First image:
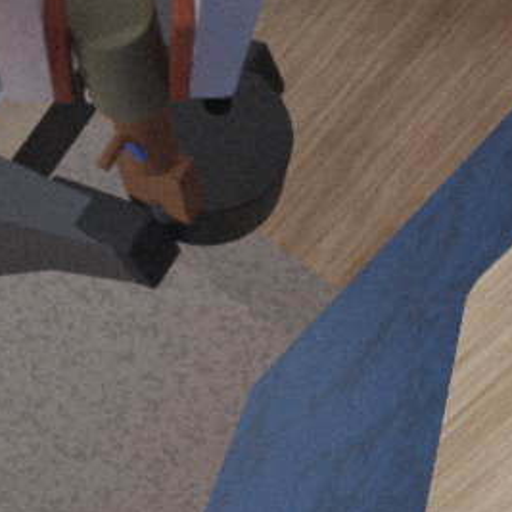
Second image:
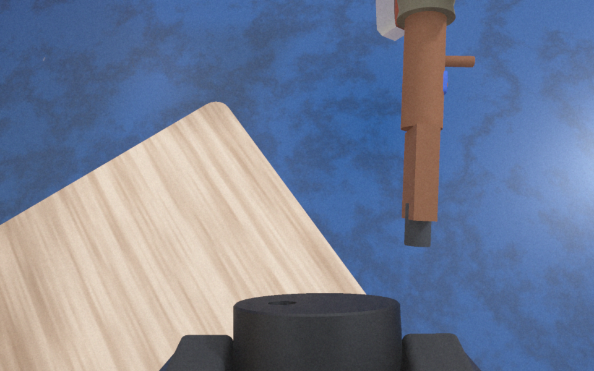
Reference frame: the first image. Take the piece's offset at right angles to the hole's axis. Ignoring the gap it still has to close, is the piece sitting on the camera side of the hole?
Yes
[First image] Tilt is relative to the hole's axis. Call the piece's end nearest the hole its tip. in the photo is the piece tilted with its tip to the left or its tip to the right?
right
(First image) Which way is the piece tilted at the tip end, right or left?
Right
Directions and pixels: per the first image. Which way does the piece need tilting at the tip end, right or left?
Left
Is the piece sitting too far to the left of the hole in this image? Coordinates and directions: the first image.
Yes
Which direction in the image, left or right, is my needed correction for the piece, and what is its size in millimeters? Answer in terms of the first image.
Right, 7 mm
